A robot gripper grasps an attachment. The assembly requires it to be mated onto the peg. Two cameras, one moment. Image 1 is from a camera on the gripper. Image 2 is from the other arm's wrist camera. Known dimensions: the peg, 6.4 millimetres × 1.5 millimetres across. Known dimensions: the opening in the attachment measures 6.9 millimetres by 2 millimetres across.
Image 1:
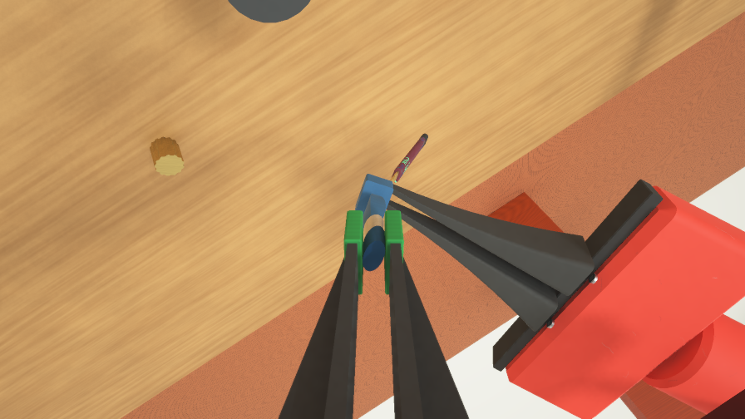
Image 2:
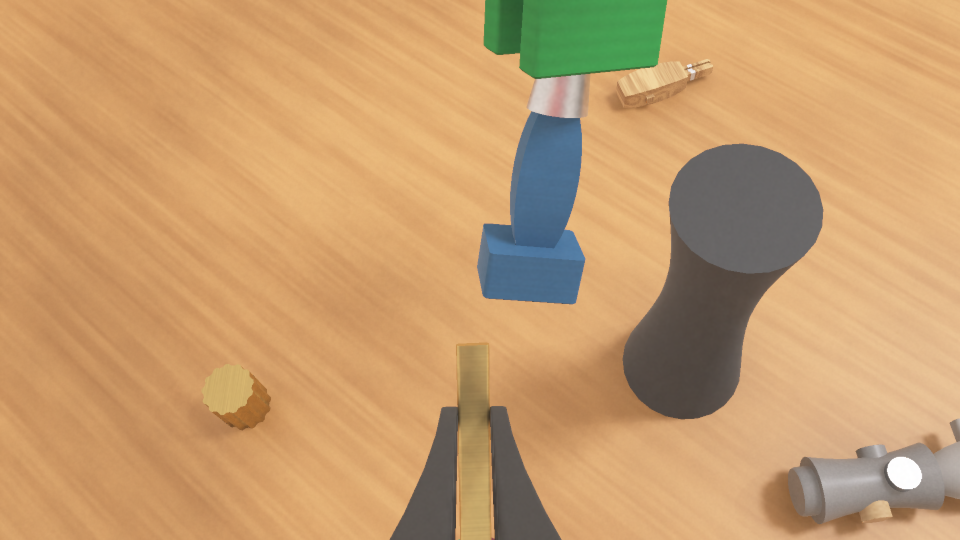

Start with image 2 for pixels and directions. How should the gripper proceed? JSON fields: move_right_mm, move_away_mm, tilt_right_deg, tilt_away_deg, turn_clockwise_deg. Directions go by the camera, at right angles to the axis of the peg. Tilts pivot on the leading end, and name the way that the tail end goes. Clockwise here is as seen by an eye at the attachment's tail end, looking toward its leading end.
{"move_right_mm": -10.1, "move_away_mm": -1.8, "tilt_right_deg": -9, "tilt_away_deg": 15, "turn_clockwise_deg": 1}
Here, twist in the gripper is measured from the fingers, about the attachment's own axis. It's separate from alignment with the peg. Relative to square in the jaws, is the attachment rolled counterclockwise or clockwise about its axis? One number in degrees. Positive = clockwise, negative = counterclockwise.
19
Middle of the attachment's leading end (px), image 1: x=373, y=194
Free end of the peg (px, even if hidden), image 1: x=374, y=203
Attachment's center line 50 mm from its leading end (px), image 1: x=373, y=245
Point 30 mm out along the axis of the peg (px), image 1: x=354, y=230
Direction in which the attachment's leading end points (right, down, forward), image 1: [0.00, -0.41, 0.91]
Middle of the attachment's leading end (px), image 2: x=525, y=285
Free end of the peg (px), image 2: x=472, y=344
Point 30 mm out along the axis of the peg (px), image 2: x=470, y=187
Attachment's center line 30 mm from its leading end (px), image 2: x=552, y=135
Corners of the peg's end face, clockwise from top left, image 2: x=456, y=343, x=488, y=342, x=489, y=344, x=456, y=346
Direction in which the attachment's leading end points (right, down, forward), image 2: [-0.13, 0.87, 0.47]
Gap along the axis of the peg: 0.0111 m
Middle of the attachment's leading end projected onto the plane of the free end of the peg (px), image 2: x=525, y=341
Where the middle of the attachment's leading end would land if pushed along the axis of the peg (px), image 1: x=380, y=185
